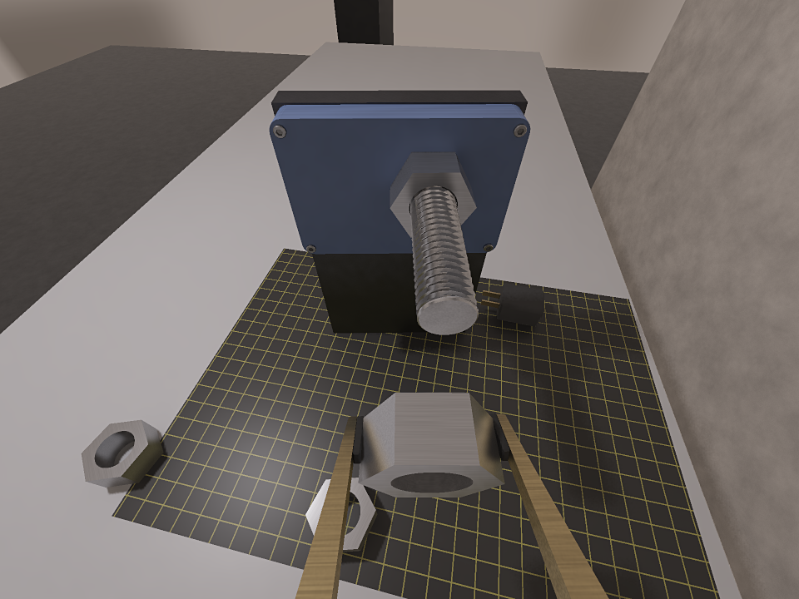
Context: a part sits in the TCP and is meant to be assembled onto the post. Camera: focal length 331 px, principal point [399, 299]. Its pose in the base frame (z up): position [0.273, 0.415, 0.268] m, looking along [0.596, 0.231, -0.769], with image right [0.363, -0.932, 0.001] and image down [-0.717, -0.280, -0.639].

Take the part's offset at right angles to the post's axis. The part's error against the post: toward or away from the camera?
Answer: Away
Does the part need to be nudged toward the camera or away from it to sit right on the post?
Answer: Toward it
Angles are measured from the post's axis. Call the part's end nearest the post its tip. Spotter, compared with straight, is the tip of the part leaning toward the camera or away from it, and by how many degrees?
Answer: Away from the camera, 2°
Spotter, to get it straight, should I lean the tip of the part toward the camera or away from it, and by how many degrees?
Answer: Toward the camera, 2°
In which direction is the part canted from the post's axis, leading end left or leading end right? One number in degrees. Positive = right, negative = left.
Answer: 1
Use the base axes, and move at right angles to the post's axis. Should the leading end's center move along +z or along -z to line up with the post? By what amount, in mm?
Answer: 13 mm +z
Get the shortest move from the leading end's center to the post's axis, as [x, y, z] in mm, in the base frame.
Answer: [3.2, -8.0, 13.2]
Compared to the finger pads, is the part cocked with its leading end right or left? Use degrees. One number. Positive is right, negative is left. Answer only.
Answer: 1
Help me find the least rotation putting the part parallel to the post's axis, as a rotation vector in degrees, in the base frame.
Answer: [1, -2, 1]
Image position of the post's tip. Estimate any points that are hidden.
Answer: [447, 318]
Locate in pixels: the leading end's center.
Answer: [428, 417]
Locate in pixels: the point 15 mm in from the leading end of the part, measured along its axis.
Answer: [430, 464]
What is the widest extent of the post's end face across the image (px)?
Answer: 58
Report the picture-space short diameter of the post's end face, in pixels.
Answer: 34
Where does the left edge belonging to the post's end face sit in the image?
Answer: [418, 321]
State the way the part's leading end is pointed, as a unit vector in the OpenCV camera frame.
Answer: [0.00, -0.75, 0.66]
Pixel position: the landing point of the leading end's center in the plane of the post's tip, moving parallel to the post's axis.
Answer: [422, 338]
